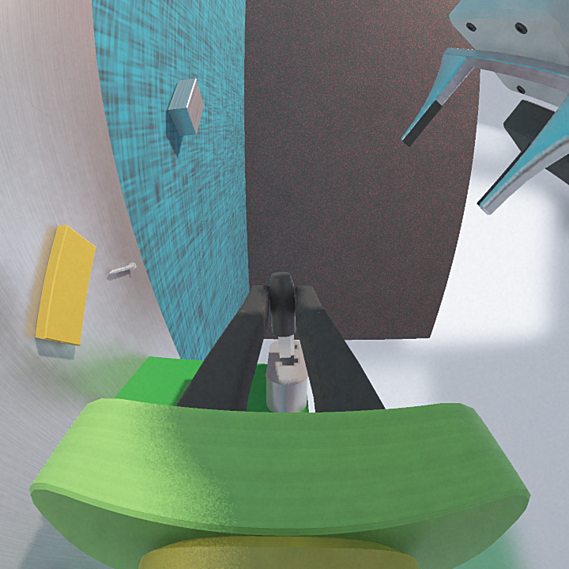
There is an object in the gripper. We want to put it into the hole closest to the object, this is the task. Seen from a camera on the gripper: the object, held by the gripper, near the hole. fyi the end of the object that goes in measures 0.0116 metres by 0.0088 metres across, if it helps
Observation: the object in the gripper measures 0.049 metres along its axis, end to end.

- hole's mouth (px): [288, 360]
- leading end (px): [285, 352]
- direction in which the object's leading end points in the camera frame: [0.05, 0.94, 0.33]
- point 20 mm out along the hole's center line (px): [288, 329]
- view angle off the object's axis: 57.9°
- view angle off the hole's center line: 61.1°
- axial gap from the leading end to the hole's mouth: 3.2 mm
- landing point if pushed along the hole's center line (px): [285, 357]
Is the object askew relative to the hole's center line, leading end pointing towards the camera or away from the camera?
away
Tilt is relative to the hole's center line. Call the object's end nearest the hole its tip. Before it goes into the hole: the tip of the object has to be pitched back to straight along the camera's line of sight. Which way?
Toward the lens
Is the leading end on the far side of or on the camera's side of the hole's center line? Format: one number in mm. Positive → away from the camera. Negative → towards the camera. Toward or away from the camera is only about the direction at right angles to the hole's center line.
4.1
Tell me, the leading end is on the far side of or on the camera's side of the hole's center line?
far side
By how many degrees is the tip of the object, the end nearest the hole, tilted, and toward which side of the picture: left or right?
3.8° to the right
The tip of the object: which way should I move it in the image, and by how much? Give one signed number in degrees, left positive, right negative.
3.8°
